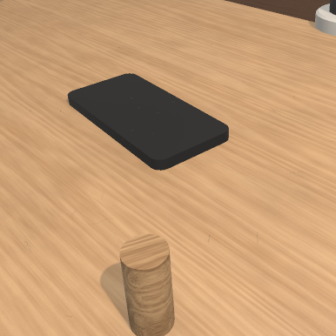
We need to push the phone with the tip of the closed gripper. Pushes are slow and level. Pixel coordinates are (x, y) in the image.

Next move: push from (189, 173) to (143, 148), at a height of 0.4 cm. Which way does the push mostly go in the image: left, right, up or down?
left

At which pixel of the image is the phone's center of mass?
(142, 114)

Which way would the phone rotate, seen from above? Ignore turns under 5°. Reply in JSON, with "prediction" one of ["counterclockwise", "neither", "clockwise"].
{"prediction": "clockwise"}
